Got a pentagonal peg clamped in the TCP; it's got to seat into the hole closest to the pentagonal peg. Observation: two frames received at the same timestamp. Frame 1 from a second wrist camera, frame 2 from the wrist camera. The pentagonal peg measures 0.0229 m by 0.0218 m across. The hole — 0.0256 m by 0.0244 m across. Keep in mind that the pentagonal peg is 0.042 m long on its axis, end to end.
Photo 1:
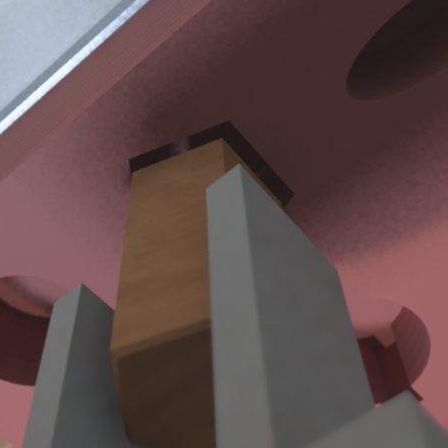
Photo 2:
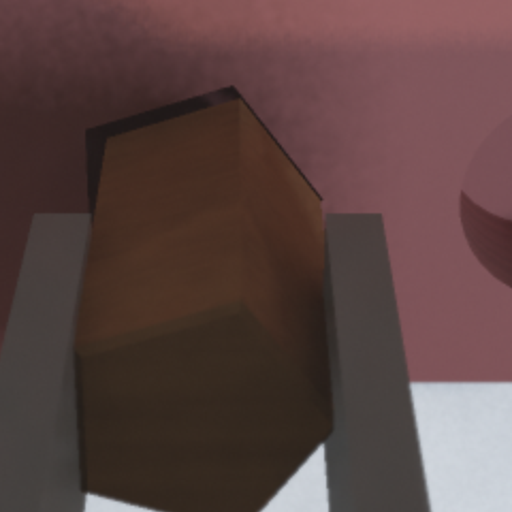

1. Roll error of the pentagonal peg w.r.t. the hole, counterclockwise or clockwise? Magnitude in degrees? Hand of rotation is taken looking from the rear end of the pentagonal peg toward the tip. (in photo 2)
0°
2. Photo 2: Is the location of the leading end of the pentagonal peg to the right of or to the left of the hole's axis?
Right
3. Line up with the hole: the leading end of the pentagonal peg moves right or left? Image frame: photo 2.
Left
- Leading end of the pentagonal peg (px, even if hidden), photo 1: [202, 206]
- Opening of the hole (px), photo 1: [206, 200]
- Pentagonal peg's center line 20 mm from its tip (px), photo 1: [204, 282]
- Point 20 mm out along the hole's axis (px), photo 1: [209, 276]
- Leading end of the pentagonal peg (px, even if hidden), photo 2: [203, 197]
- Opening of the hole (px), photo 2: [193, 199]
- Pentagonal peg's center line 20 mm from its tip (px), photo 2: [200, 293]
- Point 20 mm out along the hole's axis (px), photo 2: [188, 295]
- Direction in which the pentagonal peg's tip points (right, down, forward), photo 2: [0.00, -0.46, 0.89]
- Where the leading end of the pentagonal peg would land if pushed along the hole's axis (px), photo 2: [204, 197]
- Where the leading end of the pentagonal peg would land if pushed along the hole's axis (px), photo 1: [202, 206]
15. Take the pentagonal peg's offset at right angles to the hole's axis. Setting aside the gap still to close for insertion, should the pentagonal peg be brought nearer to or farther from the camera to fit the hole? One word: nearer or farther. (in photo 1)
nearer
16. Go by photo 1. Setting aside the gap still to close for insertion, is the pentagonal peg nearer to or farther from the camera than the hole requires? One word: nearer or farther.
farther
